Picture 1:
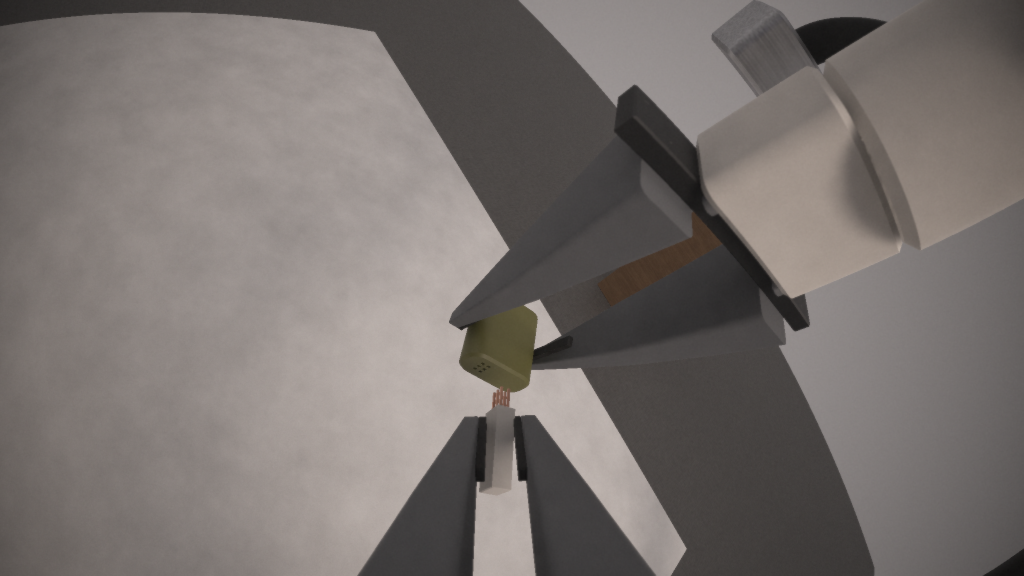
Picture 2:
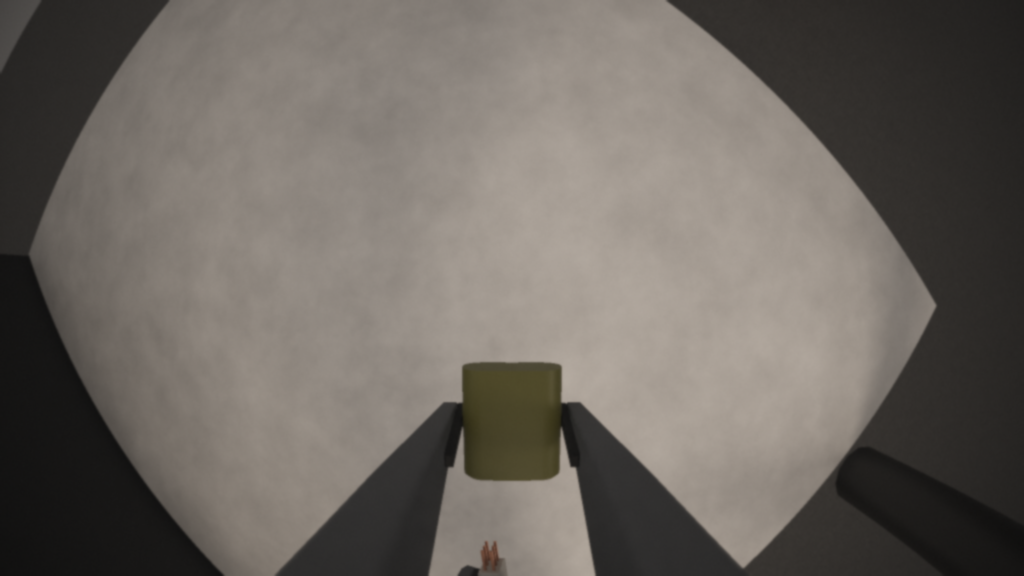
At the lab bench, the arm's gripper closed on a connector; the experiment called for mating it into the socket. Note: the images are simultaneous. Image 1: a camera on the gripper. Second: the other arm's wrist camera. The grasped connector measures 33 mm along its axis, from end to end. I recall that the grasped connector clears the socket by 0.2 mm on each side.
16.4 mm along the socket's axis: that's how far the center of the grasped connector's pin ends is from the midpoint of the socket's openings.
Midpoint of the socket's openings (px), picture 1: (481,367)
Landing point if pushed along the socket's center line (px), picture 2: (487,497)
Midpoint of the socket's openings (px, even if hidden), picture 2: (491,472)
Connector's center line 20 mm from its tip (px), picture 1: (497,449)
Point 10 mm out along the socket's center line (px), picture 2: (492,500)
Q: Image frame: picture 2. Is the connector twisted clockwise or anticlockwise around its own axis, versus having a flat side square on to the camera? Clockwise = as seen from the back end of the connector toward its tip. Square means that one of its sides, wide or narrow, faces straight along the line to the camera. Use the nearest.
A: Anticlockwise
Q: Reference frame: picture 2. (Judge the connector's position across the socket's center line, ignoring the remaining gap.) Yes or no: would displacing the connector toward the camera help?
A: No
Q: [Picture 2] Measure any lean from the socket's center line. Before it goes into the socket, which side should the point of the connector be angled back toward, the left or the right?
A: It should be angled back toward the right.
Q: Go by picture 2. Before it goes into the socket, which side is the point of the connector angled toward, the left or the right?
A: It's angled toward the left.
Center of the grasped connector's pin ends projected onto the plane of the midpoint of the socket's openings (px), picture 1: (508,350)
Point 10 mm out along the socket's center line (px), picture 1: (476,390)
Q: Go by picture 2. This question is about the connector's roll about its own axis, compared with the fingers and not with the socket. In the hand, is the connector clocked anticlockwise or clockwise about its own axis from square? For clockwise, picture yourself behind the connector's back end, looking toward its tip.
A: Clockwise
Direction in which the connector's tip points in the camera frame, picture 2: [-0.11, -0.99, 0.01]
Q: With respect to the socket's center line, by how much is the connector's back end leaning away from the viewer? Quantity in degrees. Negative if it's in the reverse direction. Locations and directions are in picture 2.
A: -0.5
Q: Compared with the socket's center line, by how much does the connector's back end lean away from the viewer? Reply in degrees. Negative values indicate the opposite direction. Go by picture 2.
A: -0.5
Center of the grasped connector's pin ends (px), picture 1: (501,390)
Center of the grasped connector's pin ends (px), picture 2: (488,546)
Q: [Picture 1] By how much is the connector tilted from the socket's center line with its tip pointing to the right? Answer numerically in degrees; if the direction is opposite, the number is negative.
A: -5.5
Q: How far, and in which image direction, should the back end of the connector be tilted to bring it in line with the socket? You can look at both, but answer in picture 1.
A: 5.5° to the left
